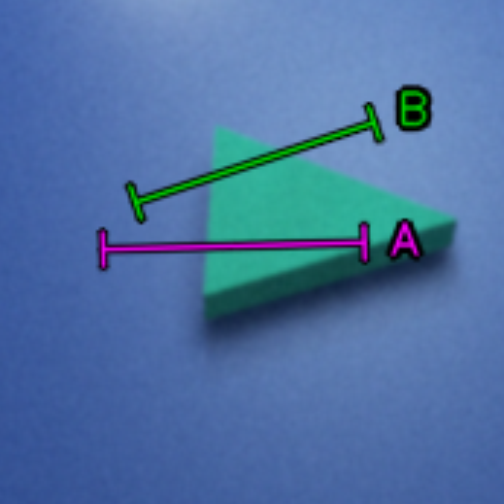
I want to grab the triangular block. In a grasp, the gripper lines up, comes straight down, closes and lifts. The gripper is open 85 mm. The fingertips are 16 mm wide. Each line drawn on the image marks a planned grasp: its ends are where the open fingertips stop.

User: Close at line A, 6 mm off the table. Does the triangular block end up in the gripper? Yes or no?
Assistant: No
